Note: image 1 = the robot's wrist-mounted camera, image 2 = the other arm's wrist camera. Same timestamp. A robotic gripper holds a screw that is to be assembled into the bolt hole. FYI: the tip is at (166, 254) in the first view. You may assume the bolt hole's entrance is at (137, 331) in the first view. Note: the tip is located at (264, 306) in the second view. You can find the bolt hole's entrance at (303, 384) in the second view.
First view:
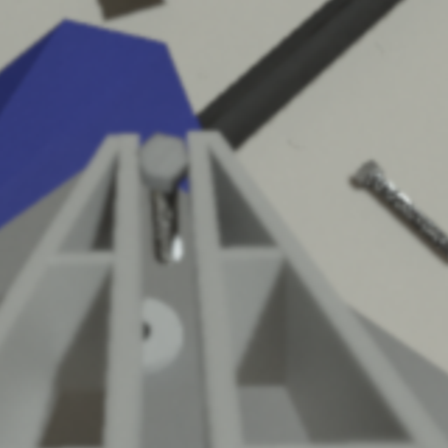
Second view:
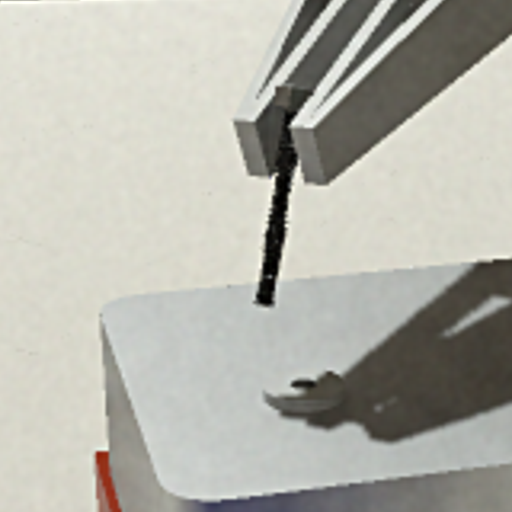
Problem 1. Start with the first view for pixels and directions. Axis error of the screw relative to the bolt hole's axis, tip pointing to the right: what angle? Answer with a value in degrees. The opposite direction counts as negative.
0
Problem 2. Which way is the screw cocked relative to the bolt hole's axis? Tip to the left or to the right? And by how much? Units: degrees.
0 degrees
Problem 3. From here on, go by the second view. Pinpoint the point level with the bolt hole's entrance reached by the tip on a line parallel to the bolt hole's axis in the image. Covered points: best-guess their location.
(266, 385)
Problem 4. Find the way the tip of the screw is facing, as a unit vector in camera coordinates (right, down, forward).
[-0.16, 0.99, 0.01]
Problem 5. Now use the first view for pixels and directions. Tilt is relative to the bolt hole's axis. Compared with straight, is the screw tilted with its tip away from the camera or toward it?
It's tilted with its tip away from the camera.
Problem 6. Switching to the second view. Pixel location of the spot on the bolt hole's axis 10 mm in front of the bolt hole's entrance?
(302, 306)
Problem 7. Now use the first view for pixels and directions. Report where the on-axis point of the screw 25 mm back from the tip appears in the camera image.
(163, 162)
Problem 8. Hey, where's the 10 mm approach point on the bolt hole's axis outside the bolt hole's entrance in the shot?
(132, 273)
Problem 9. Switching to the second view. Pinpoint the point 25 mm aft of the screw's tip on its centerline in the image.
(296, 99)
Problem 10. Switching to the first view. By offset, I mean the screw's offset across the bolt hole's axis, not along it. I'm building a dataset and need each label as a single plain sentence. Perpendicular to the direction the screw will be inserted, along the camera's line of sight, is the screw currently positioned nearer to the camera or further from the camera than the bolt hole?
It is positioned further from the camera.
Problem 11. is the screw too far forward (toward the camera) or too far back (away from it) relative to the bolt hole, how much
too far back, 2.4 mm
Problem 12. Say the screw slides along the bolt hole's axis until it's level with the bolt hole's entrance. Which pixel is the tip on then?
(169, 313)
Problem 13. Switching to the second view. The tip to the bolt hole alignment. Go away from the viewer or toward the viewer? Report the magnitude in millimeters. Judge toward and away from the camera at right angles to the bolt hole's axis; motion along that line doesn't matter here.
away, 0.2 mm
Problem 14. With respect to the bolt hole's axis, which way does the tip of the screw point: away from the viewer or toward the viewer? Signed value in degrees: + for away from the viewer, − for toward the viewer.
-19
